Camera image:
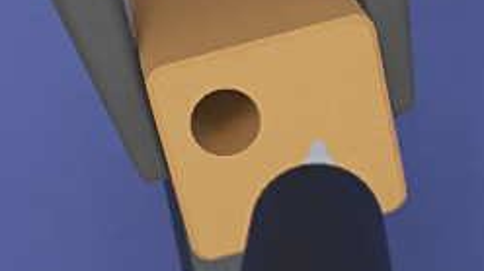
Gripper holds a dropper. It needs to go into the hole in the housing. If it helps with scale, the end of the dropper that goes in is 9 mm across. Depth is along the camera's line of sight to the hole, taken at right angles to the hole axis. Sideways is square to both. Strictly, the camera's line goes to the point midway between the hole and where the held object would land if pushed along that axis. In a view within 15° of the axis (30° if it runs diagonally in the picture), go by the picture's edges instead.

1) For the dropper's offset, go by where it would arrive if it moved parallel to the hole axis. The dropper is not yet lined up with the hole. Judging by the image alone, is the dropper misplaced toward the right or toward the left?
Toward the right

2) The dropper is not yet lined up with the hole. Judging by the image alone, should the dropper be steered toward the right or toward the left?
Toward the left

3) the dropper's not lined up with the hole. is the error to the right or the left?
to the right

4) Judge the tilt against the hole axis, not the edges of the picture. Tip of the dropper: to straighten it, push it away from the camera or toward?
Toward

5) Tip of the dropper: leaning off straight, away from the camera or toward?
Away

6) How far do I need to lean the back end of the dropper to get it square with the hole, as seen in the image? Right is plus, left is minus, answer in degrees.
6°

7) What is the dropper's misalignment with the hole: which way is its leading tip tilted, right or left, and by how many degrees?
Right, 6 degrees

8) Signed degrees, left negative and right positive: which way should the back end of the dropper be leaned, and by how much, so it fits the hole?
+6°
